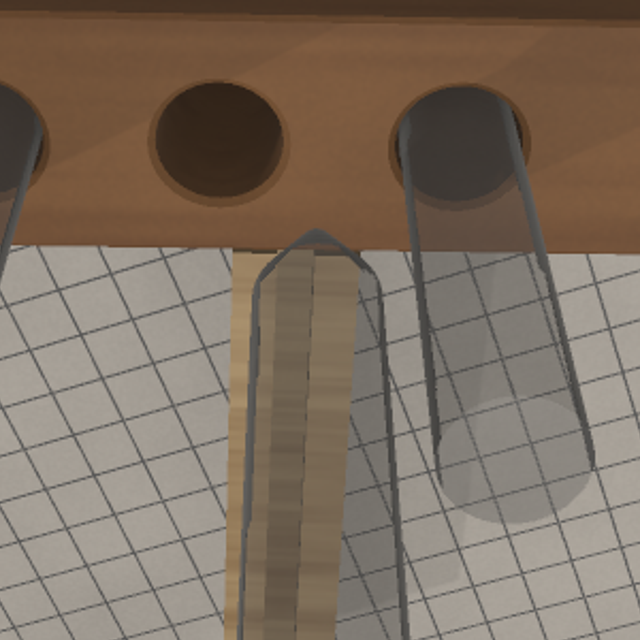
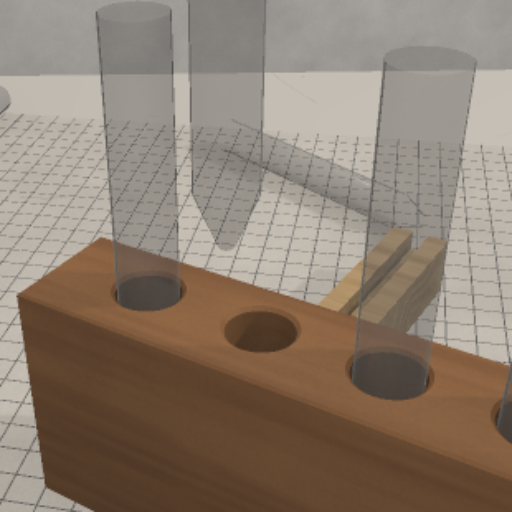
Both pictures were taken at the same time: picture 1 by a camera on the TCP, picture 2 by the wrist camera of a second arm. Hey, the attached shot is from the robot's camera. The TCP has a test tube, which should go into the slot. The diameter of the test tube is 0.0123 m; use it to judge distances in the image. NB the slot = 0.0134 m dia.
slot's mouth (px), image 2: (260, 328)
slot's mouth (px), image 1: (219, 144)
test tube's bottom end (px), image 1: (316, 242)
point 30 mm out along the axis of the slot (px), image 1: (205, 295)
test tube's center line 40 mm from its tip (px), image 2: (226, 29)

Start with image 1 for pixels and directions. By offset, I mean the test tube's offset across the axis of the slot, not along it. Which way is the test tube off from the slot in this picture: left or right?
right

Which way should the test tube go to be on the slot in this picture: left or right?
left
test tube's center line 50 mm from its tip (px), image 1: (322, 573)
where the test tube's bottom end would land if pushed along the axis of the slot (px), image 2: (226, 300)

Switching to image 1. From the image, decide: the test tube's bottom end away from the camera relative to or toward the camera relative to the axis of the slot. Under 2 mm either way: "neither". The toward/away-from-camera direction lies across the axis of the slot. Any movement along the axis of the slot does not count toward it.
away
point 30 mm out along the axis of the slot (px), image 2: (264, 178)
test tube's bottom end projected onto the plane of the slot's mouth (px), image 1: (315, 186)
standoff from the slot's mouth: 11.9 mm
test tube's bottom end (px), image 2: (226, 246)

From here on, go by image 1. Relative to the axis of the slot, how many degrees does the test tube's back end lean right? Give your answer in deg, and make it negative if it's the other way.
0
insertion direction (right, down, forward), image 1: [0.00, -0.52, 0.85]
